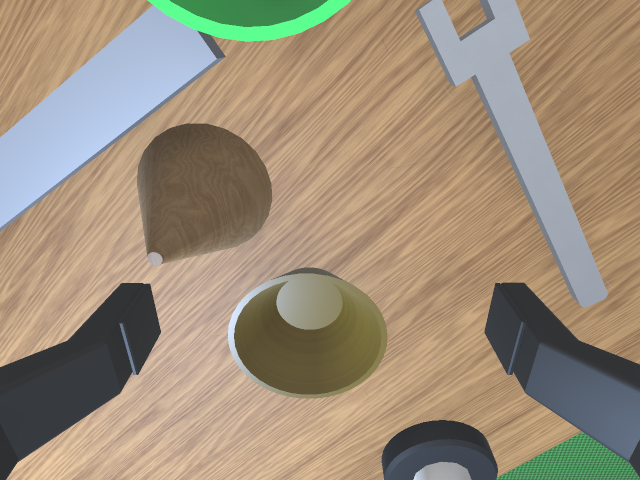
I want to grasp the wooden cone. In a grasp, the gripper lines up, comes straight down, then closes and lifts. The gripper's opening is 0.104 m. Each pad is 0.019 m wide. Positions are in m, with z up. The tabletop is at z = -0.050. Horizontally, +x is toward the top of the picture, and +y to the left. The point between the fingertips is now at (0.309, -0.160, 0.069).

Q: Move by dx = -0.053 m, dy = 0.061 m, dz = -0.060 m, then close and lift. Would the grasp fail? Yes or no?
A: Yes

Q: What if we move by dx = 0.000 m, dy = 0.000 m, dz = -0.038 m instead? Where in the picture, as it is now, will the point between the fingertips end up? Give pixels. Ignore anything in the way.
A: (322, 251)
